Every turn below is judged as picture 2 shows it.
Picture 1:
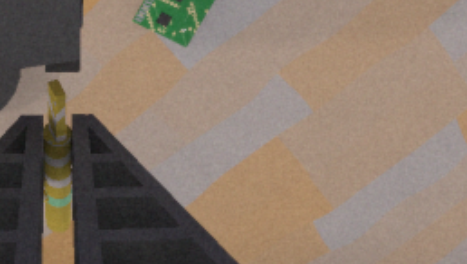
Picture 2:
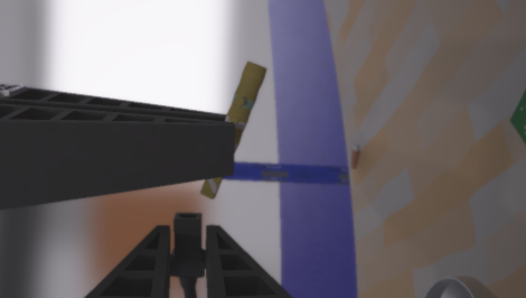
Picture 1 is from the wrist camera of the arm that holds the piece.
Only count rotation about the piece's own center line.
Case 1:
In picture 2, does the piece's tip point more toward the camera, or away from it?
Away
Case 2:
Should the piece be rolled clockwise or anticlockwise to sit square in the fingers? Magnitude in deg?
Anticlockwise, 19 degrees
